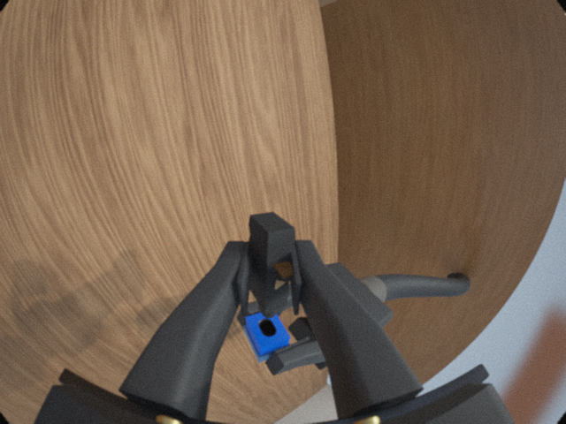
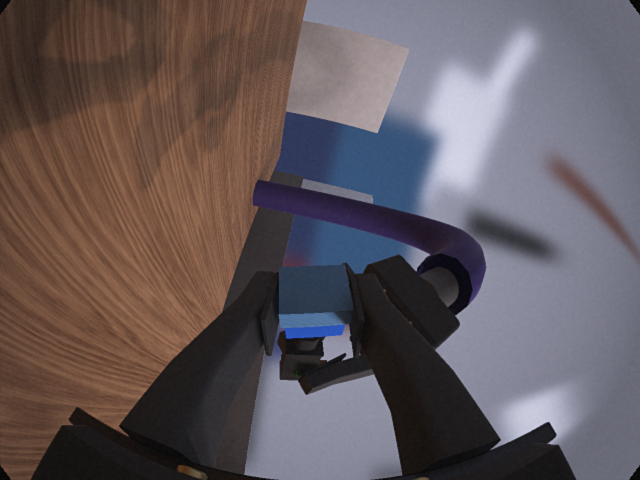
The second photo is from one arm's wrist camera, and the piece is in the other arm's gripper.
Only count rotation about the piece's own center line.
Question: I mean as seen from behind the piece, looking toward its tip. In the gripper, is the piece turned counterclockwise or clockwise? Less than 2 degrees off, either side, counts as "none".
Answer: Counterclockwise
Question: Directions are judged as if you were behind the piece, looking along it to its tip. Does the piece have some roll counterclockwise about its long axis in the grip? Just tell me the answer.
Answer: Yes
